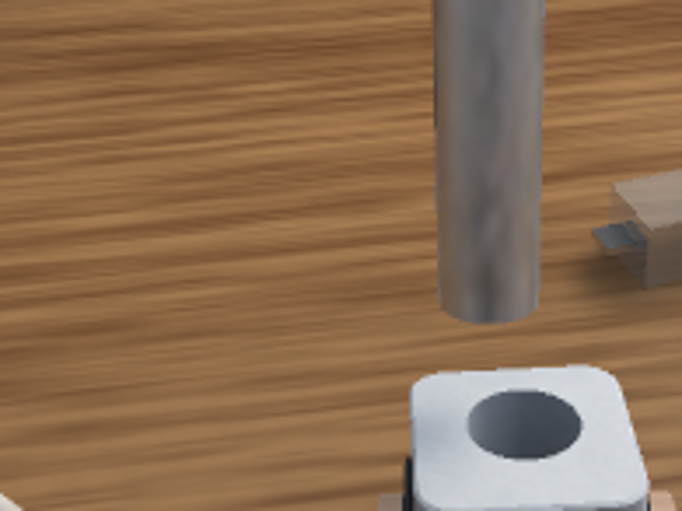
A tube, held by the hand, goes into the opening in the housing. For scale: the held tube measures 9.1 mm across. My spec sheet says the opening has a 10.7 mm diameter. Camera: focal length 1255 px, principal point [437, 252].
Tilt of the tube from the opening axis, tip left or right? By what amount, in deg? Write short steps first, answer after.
Tip at [488, 299]
20 mm back along its center line: [488, 86]
If it were straight, that would be at [487, 91]
The difference has a component of 1.2 px right
At about 12.14 px/mm, that's 1.2 / 12.14 = 0.1 mm
Its back end leans asin(0.1 / 20) = 0° that way
Answer: 0°

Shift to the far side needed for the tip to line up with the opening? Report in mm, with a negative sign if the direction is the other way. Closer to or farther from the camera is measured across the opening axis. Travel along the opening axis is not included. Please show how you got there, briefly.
Tip at [488, 299], opening at [523, 423]
Gap along the axis ≈ 11.5 mm
Pushed straight in, it lands at [489, 403]
Its miss has a component of 19.5 px to the far side
Scale that way ≈ 6.46 px/mm
Offset = 19.5 / 6.46 = 3.0 mm
Answer: -3.0

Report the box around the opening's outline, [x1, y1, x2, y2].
[466, 389, 582, 460]

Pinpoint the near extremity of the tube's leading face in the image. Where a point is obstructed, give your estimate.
[487, 324]

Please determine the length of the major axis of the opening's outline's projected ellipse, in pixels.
116 px

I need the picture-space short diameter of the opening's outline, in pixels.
70 px

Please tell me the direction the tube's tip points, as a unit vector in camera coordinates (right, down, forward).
[0.02, 0.90, 0.43]

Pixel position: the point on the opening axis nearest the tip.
[524, 318]
